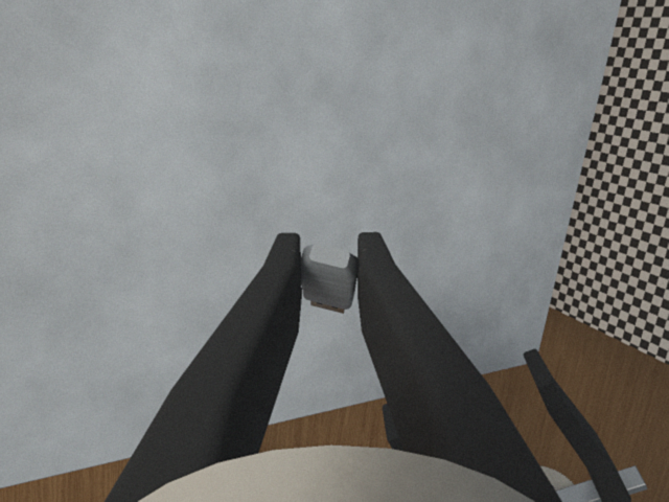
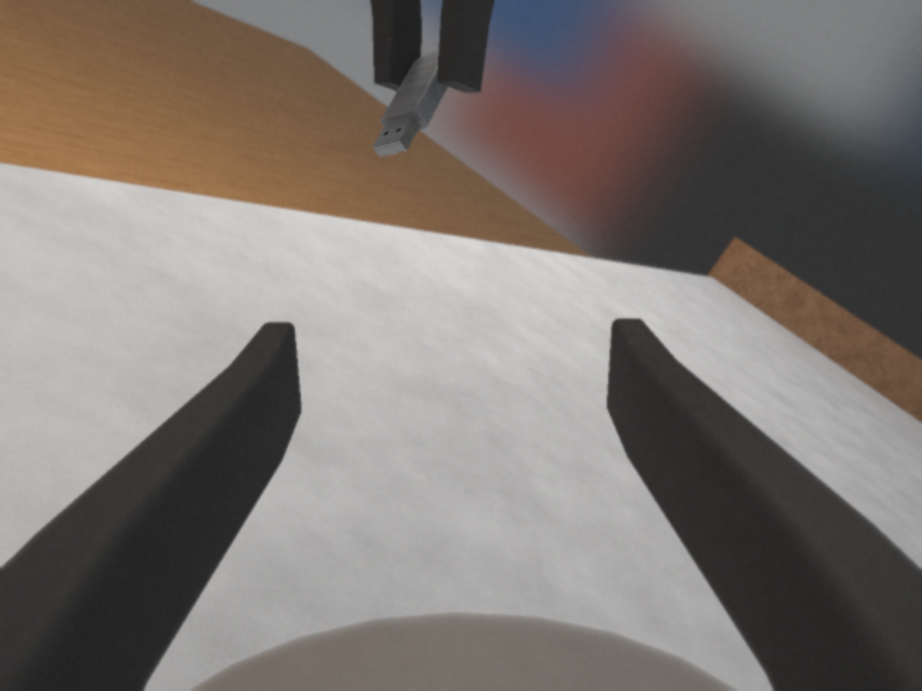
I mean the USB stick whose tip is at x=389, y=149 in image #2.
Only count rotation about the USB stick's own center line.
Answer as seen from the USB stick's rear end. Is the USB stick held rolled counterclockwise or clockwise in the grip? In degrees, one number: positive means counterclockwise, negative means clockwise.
-15
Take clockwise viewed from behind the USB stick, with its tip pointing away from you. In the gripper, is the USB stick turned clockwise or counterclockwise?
clockwise
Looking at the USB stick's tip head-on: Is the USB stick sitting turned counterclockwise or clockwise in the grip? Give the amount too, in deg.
15° counterclockwise
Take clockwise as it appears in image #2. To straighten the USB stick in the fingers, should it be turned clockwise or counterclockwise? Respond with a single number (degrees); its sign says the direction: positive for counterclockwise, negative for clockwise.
-15
